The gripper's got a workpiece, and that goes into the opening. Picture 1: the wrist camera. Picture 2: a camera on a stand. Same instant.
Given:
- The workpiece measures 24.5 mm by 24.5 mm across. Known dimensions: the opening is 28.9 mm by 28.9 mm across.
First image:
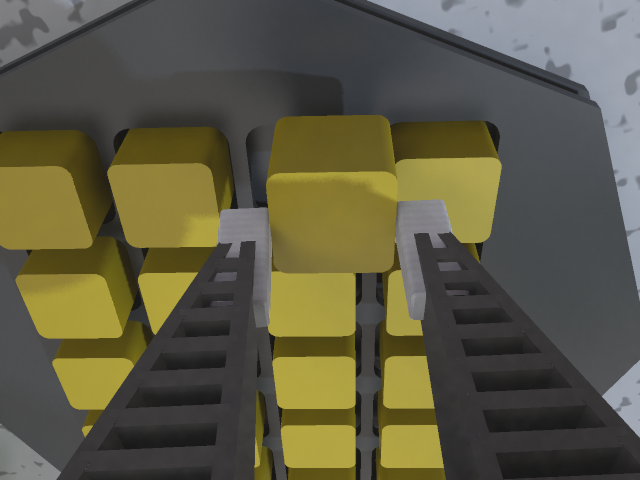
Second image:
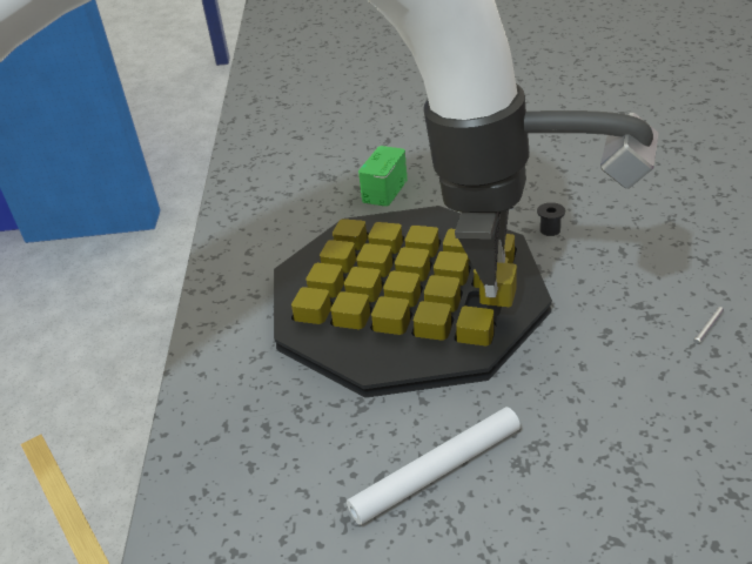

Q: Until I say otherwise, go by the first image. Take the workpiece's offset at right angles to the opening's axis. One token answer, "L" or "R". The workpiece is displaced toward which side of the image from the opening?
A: R
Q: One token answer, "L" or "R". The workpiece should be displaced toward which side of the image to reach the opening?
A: L
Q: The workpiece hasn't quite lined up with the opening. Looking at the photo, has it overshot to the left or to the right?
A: It has overshot to the right.
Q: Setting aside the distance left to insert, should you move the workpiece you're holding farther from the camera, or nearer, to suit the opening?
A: Farther
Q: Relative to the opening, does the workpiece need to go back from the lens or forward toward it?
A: Back from the lens, 13 mm.
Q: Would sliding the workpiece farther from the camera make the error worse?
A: No
